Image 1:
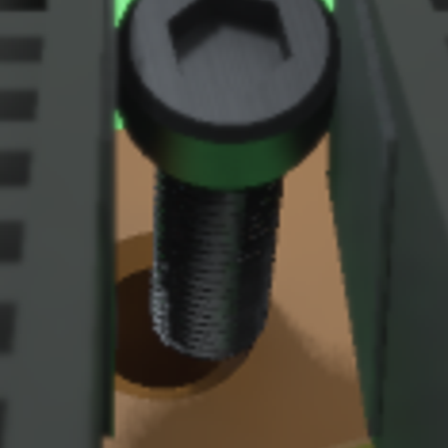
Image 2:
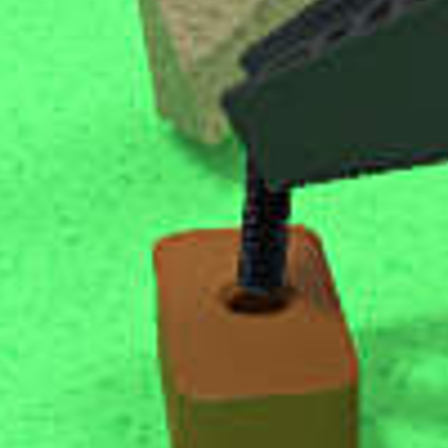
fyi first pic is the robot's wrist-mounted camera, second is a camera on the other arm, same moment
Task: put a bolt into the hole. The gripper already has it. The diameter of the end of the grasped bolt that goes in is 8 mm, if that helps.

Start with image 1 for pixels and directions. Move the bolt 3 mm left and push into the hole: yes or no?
No. Swing the bolt's top 2° left and 5° farther from the camera, pivoting on its lower end. Then make that move, and slide it straight in.
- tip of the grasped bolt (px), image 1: [209, 309]
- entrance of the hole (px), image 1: [163, 313]
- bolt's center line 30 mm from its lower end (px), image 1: [226, 80]
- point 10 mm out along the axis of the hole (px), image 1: [158, 235]
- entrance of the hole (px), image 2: [257, 295]
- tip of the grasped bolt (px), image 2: [260, 283]
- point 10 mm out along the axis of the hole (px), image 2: [256, 241]
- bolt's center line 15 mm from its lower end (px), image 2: [267, 200]
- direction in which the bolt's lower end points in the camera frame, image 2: [-0.06, 0.91, 0.41]
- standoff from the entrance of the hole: 0 mm
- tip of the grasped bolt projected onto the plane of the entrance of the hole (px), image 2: [260, 286]
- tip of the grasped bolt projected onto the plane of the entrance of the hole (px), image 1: [210, 312]
